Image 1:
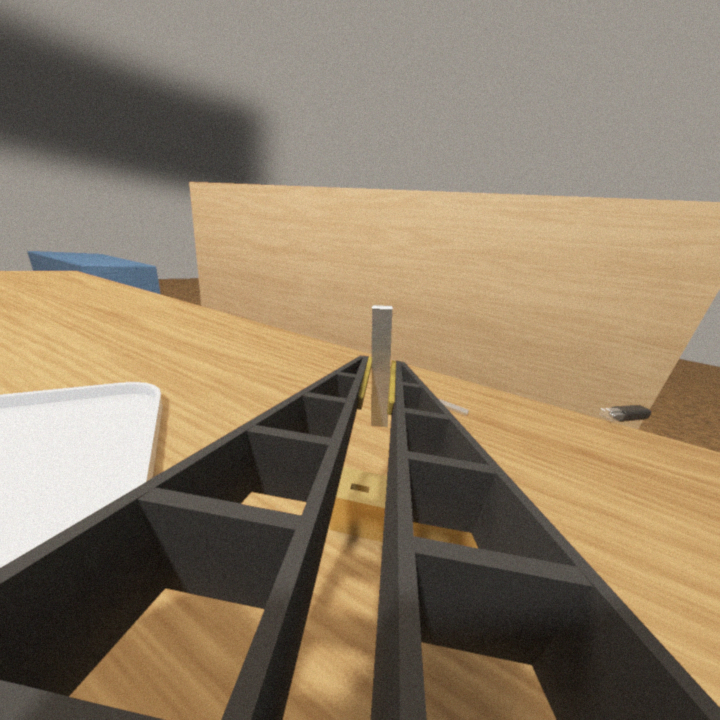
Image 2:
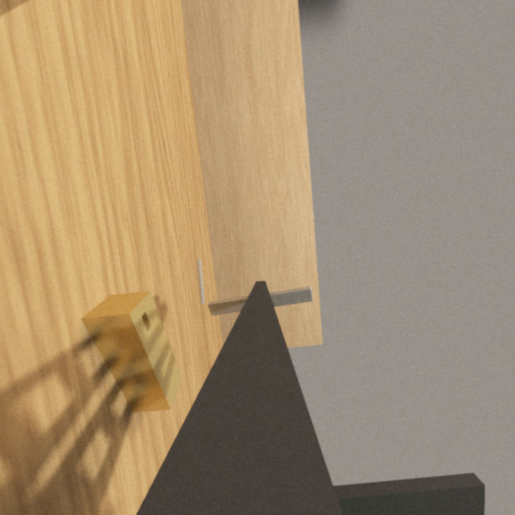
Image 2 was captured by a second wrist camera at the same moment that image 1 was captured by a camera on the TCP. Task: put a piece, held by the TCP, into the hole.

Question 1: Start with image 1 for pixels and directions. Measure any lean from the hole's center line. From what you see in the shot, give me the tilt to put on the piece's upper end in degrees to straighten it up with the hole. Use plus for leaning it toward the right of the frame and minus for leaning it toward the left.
7°
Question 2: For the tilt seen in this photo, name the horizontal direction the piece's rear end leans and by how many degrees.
Left, 7°
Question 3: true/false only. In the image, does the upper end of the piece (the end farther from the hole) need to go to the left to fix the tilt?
false
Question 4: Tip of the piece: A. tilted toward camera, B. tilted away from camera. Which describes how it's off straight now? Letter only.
B
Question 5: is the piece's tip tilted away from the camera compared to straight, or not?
yes
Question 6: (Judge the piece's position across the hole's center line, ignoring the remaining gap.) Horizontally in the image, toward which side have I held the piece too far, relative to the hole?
The right.
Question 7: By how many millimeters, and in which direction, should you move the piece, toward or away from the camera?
10 mm toward the camera
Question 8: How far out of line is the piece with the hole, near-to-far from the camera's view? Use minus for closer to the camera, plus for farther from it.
+10 mm
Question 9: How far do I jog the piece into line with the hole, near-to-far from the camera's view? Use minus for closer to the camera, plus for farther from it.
-10 mm
